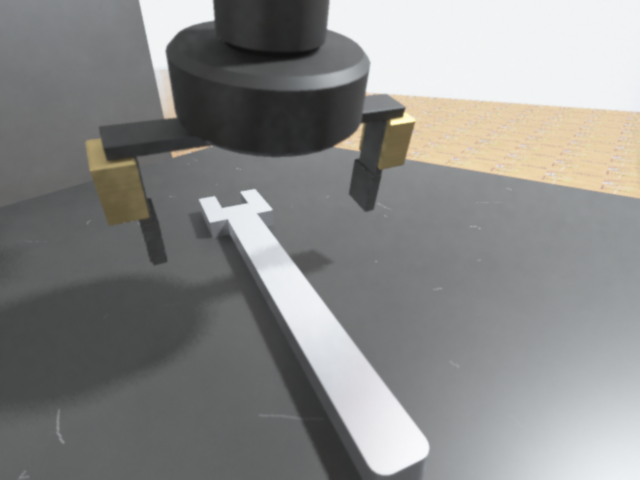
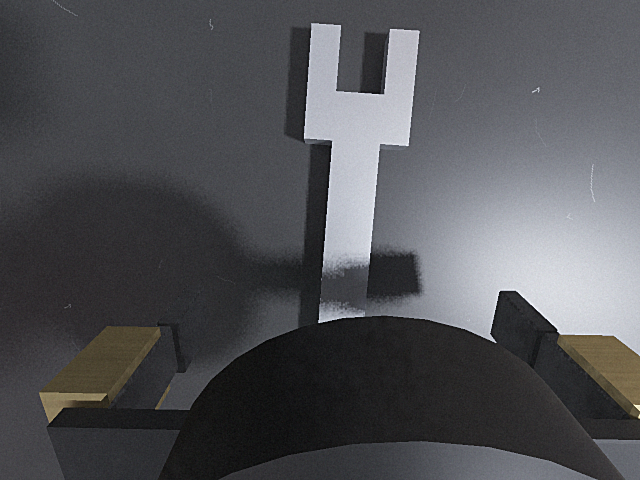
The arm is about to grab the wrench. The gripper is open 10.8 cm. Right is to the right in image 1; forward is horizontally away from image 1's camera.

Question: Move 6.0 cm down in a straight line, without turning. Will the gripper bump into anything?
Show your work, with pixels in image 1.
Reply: Path of the gripper's tip: [269, 223] to [278, 312]
Height above the table: 3.4 cm to -2.6 cm
After 3.3 cm, a finger hits the table at [170, 320].
Answer: Yes.
